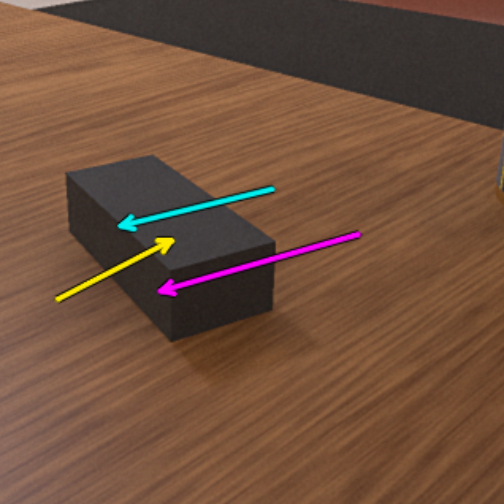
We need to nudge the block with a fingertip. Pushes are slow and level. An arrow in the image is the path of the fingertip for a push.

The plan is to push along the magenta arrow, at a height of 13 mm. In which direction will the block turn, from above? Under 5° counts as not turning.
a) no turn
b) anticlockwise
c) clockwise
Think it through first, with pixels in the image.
The push goes from [358, 234] to [160, 291].
In the image, it goes mostly left.
The center of mass is at [160, 235].
The push's line passes below the center of mass.
Pushing left, below the center of mass, turns it clockwise.
Answer: c
